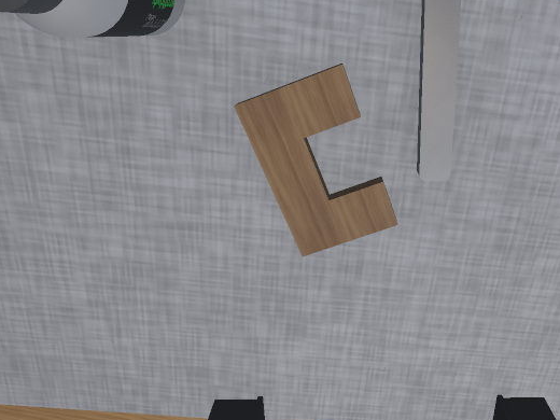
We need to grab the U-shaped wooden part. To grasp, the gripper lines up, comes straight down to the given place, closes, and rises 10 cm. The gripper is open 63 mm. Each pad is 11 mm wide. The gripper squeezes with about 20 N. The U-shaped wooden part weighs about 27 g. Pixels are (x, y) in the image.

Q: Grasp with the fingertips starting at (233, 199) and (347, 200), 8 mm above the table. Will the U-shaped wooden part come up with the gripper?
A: No
